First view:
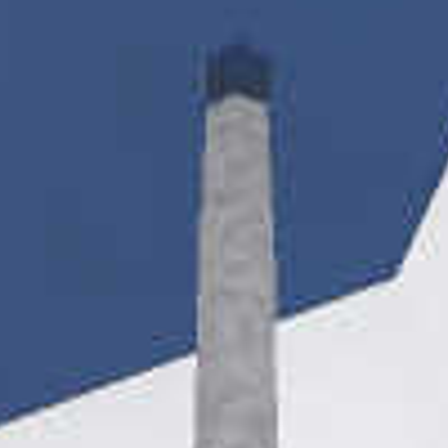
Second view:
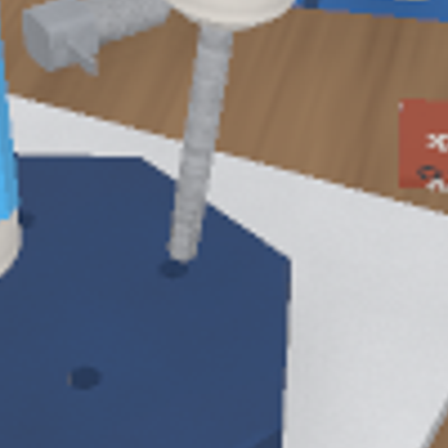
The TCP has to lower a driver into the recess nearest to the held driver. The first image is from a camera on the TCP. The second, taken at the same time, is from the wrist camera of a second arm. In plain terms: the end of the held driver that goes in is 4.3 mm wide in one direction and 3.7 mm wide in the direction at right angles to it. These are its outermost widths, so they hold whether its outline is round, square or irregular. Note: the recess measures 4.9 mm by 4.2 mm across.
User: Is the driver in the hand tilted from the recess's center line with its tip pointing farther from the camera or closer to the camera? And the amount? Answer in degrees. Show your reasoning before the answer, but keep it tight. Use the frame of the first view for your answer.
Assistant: Tip at (237, 120)
20 mm back along its center line: (236, 325)
If it were straight, that would be at (236, 273)
The difference has a component of 54.4 px farther from the camera
At about 17.02 px/mm, that's 54.4 / 17.02 = 3.2 mm
Its rear end leans asin(3.2 / 20) = 9° that way, so its tip points closer to the camera
Final answer: closer, 9°
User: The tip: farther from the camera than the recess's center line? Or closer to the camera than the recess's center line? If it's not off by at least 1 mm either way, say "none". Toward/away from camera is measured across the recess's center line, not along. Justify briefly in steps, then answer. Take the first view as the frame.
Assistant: The first view: tip at (237, 120), recess at (238, 76)
The second view: tip at (181, 252), recess at (173, 268)
Let g be the gap along the axis, d the offset away from the first view's camera, and s the offset to the right in the first view
s ≈ 0.0 mm
In the first view it looks 2.7 mm out along the axis: 0.39 g + 0.92 d = 2.7
In the second view it looks 2.2 mm out along the axis: 0.78 g - 0.31 d + 0.55 s = 2.2
Solving: g = 3.4 mm, d = 1.5 mm
Final answer: farther
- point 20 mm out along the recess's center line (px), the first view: (237, 219)
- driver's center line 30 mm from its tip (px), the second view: (208, 85)
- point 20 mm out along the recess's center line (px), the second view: (169, 155)
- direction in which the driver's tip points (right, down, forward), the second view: [-0.11, 0.74, 0.66]
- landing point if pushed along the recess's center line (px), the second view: (182, 271)
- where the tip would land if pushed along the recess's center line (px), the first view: (237, 98)
